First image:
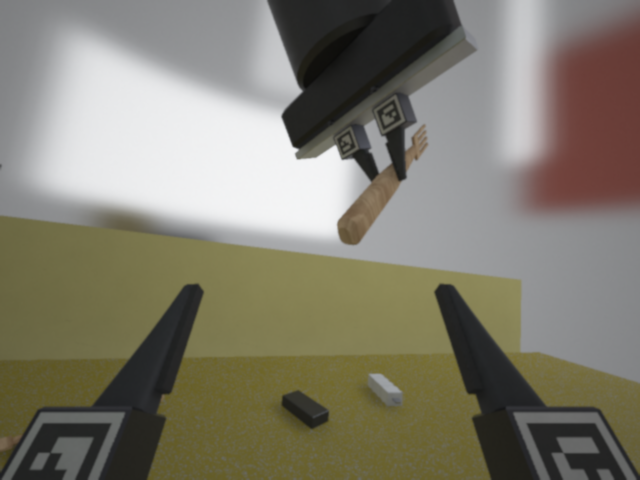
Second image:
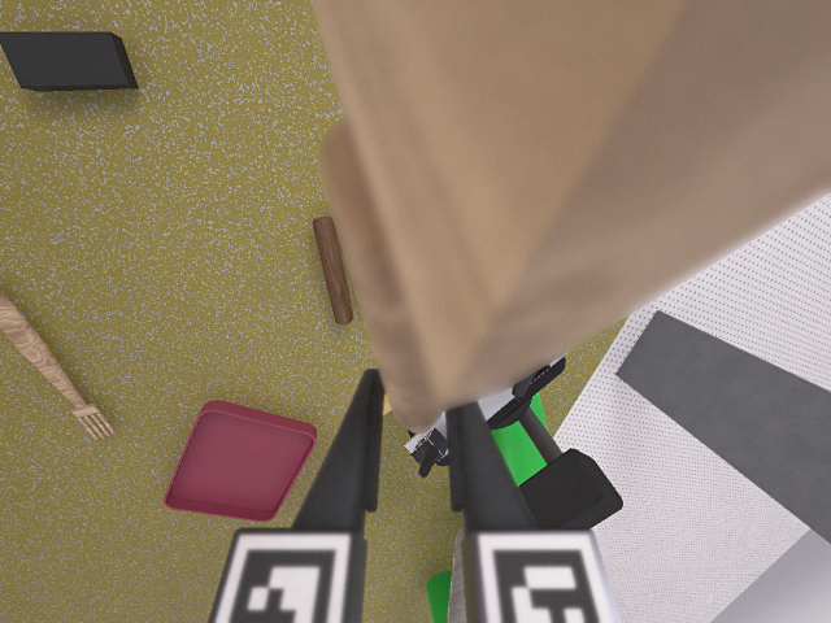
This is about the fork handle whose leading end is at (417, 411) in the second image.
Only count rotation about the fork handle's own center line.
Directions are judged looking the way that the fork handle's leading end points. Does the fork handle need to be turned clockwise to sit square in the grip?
yes

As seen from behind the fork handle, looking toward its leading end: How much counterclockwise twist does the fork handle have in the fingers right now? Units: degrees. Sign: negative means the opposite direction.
16.7

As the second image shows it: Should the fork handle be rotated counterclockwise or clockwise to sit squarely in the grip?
clockwise

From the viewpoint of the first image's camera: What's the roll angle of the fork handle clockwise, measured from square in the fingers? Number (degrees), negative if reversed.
16.7
